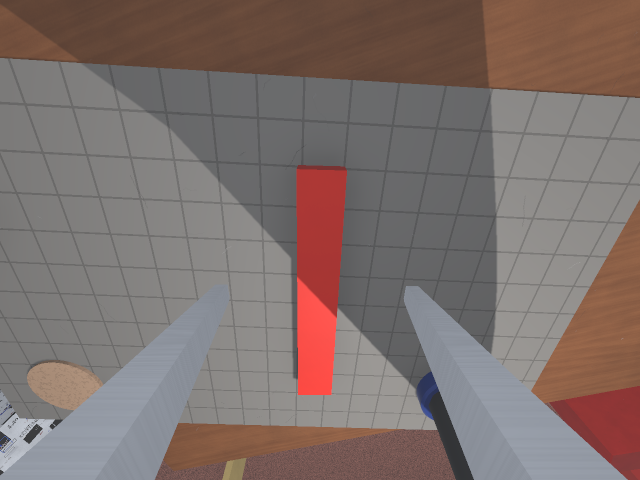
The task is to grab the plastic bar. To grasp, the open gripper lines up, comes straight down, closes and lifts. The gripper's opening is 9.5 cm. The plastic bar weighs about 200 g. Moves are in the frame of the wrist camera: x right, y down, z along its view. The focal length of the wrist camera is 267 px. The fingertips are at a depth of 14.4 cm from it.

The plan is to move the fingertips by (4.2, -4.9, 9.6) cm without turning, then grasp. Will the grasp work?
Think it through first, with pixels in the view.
Open fingertips: (312, 215) and (417, 216)
Their height above the table: 0.9 cm
Way in: a finger hits the plastic bar at (311, 224).
Answer: No.

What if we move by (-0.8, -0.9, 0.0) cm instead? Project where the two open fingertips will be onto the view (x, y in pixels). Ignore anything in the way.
(214, 273) and (390, 275)

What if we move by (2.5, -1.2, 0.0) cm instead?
(275, 268) and (451, 269)

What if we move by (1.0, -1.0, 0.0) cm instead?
(247, 271) and (423, 273)
